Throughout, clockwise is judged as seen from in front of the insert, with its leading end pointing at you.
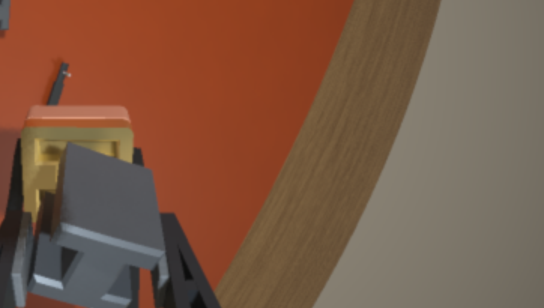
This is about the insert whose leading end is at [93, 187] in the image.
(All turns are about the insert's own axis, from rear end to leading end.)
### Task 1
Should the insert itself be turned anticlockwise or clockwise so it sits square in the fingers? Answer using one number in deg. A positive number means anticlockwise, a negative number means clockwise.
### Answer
-21
